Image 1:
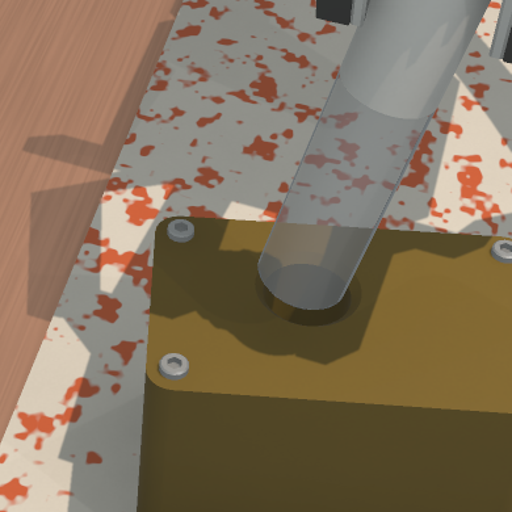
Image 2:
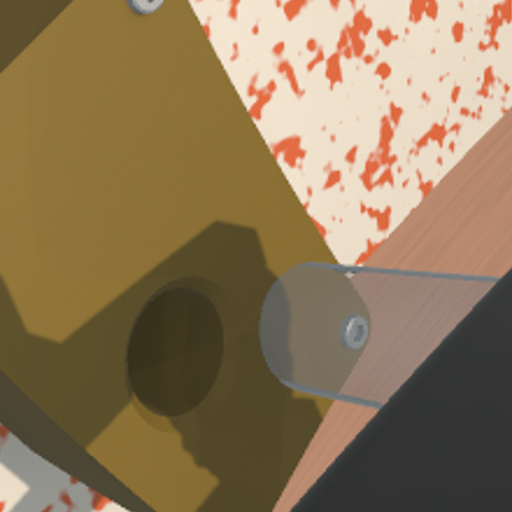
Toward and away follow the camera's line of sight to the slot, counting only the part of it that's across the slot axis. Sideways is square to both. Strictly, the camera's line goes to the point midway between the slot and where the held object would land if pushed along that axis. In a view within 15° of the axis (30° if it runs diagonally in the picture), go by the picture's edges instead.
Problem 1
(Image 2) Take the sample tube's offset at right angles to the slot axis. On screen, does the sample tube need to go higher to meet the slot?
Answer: No
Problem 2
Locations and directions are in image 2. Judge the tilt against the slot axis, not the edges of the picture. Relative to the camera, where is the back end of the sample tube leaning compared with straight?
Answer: Toward the camera
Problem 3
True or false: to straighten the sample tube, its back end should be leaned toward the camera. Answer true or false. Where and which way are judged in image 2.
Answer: false
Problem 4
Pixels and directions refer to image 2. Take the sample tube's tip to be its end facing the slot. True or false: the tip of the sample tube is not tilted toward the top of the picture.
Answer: True
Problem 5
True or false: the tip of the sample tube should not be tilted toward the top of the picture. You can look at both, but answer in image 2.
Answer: False
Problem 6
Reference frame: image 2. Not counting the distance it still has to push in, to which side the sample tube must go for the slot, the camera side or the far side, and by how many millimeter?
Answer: To the camera side, 8.2 mm.
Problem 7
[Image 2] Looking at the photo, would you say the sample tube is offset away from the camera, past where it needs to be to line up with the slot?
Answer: Yes
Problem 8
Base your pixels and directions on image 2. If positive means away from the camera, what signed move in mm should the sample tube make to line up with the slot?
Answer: -8.2 mm
